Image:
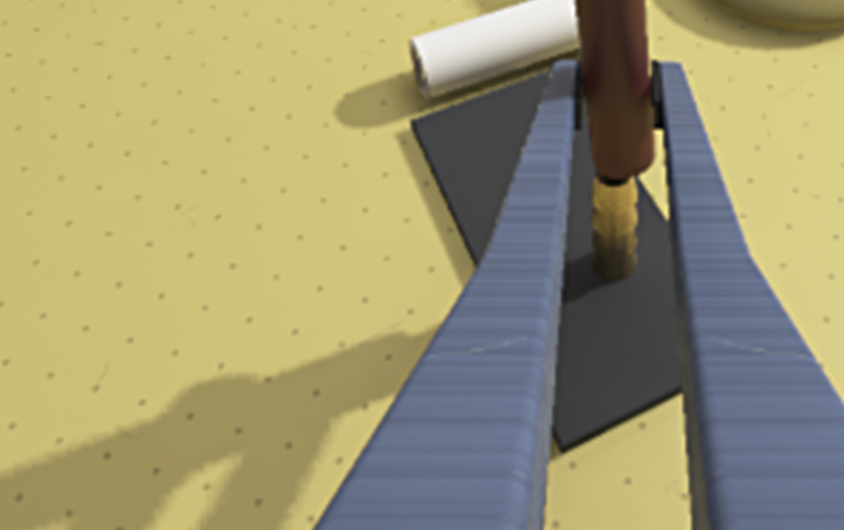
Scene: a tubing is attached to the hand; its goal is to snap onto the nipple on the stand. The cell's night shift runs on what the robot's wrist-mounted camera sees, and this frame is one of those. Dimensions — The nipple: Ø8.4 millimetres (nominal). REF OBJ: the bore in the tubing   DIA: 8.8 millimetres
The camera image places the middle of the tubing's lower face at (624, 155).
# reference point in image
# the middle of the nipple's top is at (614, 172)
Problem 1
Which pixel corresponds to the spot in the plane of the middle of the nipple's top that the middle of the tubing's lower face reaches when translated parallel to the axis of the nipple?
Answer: (624, 167)

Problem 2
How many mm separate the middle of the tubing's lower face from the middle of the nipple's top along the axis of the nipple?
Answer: 3 mm

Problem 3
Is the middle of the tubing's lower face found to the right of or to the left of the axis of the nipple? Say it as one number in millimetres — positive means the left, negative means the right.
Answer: -2

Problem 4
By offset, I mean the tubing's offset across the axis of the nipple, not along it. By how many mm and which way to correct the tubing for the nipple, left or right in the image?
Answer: 2 mm left

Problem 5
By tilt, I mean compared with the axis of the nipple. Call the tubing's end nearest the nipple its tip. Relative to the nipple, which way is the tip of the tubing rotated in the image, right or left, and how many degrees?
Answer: Right, 4 degrees

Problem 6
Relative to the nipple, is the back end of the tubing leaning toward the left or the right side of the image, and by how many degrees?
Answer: Toward the left side, 4 degrees

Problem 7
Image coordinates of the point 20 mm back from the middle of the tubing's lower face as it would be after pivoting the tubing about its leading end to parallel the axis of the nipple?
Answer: (624, 72)

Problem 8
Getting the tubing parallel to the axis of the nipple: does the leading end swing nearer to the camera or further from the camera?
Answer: Further

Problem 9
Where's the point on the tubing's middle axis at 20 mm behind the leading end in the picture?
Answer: (616, 69)

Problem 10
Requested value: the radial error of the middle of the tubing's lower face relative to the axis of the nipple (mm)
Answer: 2
